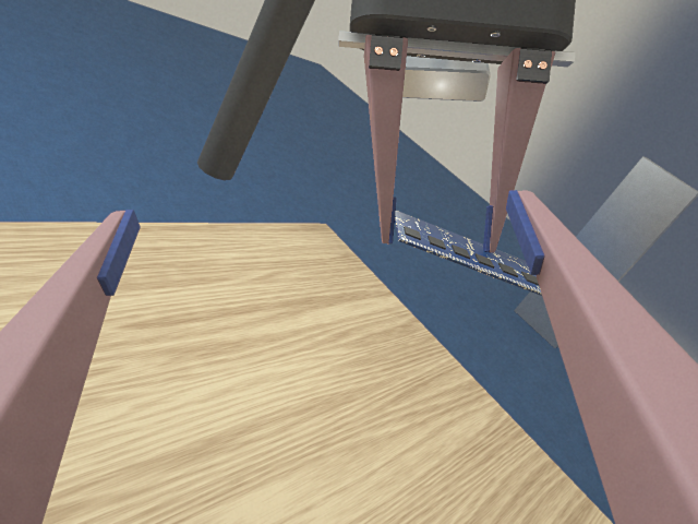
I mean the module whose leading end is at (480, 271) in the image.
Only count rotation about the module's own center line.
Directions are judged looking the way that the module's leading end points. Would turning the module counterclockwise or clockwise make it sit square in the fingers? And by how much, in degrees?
Clockwise, 16.6°
